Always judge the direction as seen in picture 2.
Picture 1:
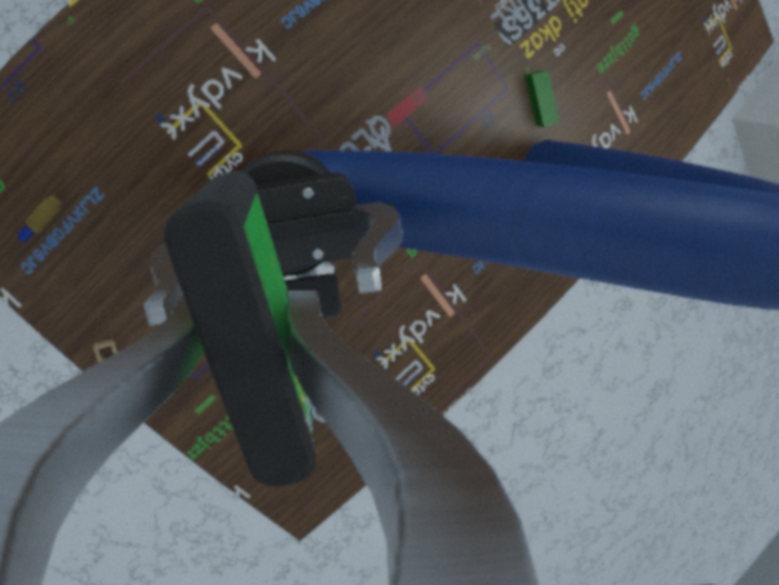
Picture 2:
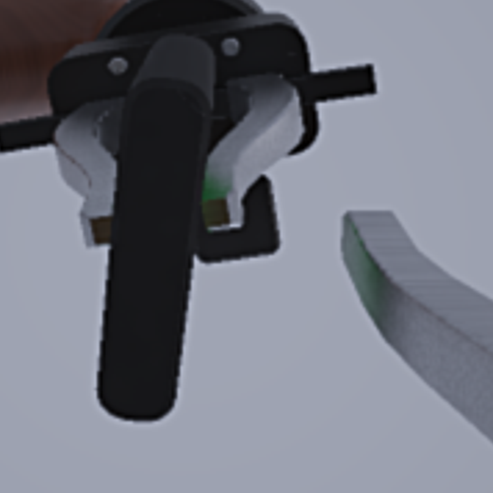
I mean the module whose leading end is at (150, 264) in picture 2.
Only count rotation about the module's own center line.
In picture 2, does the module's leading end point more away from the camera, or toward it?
toward
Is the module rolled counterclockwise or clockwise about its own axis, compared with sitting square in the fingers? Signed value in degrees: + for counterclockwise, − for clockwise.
-16
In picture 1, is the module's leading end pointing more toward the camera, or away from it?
away
